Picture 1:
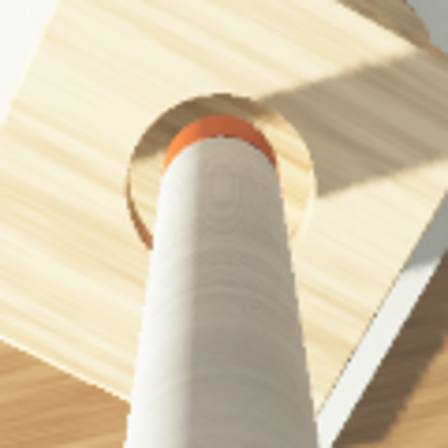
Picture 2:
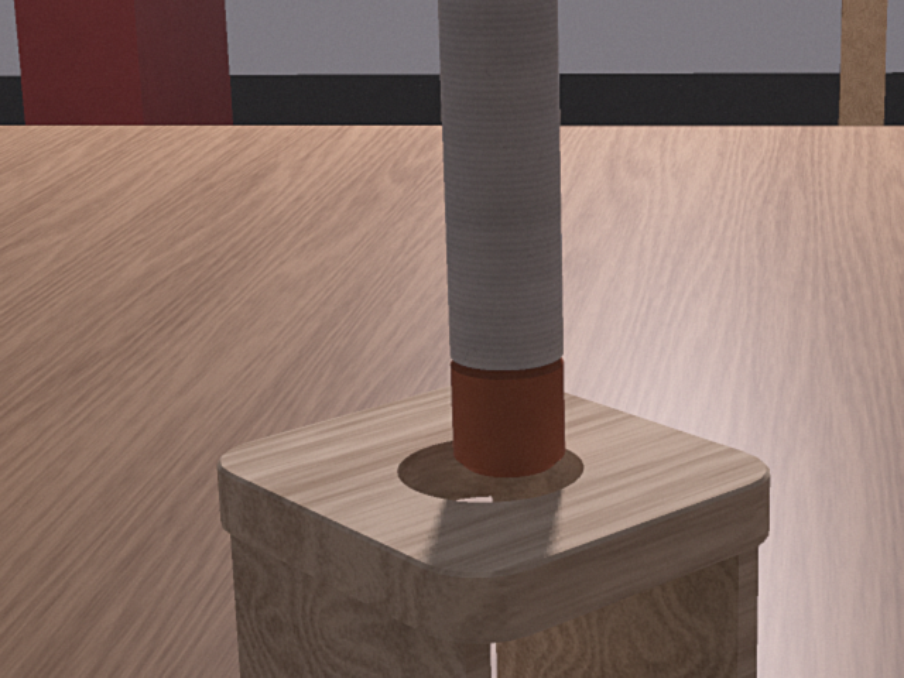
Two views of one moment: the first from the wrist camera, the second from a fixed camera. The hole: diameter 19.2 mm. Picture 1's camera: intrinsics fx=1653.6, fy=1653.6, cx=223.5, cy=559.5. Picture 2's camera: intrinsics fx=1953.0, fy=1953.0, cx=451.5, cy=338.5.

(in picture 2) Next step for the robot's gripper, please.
It's lined up and straight, so slide it straight in.
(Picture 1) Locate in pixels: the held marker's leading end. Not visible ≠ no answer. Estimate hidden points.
(220, 171)
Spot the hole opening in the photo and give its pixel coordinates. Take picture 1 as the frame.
(220, 190)
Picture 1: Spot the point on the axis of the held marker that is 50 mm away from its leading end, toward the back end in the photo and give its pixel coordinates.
(221, 323)
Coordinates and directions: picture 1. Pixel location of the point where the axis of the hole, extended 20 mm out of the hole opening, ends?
(220, 241)
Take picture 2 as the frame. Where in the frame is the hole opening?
(490, 468)
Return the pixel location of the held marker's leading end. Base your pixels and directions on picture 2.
(509, 461)
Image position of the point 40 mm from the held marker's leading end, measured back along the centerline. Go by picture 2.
(499, 70)
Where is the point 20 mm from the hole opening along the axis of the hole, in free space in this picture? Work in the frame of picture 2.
(485, 279)
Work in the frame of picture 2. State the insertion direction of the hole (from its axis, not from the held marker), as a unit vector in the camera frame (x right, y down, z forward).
[0.03, 0.96, 0.29]
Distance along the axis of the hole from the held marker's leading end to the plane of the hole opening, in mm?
1.0 mm
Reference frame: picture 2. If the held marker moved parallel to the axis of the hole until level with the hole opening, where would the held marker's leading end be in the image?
(509, 470)
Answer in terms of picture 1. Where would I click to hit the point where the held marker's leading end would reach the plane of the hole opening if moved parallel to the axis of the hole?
(220, 169)
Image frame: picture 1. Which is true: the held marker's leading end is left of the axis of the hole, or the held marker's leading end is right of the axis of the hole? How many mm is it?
0.0 mm
